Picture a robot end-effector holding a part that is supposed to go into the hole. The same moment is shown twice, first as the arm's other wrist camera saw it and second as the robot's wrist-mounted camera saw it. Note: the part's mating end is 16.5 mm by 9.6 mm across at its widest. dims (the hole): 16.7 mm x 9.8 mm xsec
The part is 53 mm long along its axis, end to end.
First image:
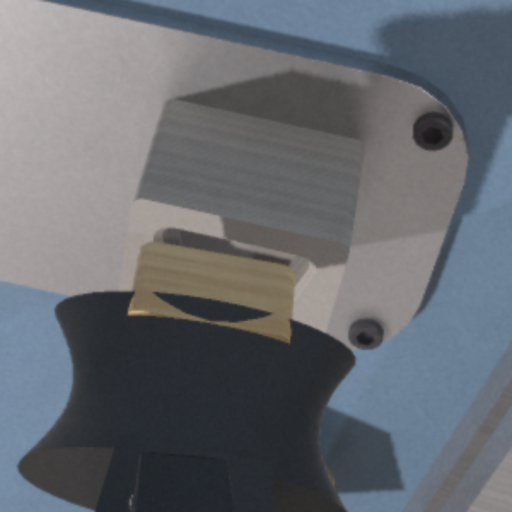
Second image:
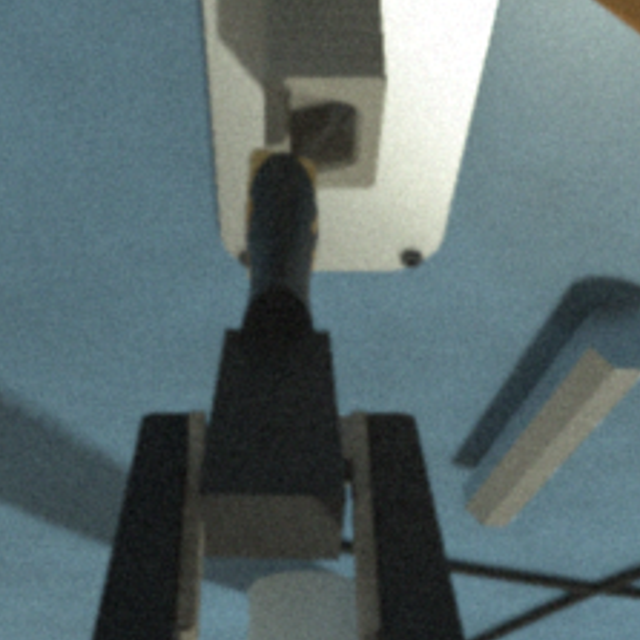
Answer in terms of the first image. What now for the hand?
Tilt the part's back end 4° to the left, pivoting on its leading end. Shift the part 2 mm to the right and 6 mm away from the viewer. Then guide it straight in.
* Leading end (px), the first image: (212, 285)
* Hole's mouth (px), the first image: (229, 279)
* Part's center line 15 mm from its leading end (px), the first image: (199, 384)
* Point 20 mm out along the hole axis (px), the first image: (200, 405)
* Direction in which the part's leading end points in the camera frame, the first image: [0.11, -0.72, 0.68]
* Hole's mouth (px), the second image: (322, 136)
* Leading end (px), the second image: (283, 187)
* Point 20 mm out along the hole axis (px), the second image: (325, 248)
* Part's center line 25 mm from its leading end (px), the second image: (278, 329)
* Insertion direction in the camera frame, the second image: [0.00, -0.86, 0.51]
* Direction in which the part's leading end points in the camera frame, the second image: [0.03, -0.83, 0.56]
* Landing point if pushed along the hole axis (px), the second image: (282, 144)
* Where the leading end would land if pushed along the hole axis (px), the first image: (223, 237)
